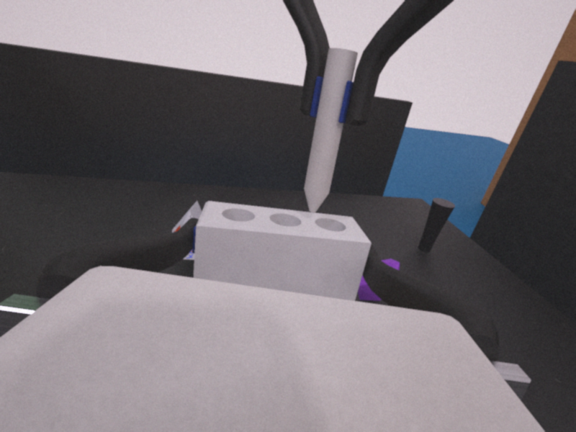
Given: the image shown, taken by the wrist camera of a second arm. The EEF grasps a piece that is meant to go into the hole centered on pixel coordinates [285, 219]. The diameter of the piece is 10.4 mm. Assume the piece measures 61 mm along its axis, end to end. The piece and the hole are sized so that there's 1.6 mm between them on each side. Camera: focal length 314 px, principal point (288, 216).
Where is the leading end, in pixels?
(312, 211)
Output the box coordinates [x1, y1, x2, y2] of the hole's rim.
[269, 213, 301, 226]
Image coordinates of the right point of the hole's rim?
(301, 222)
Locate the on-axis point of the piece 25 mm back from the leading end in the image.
(323, 153)
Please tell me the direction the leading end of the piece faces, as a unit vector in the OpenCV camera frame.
[-0.15, 0.92, 0.36]
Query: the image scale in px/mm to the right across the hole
2.4
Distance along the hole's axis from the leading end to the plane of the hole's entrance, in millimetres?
4.8 mm
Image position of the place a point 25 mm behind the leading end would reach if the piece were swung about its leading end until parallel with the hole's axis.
(324, 153)
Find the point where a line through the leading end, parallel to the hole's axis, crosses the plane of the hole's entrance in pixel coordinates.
(310, 221)
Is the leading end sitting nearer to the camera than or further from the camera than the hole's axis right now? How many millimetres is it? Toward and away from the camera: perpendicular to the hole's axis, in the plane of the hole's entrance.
3.0 mm further
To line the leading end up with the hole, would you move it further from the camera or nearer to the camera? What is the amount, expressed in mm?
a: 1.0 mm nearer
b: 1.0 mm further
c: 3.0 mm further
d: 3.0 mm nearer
d
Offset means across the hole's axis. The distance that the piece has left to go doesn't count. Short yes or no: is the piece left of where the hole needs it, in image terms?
No
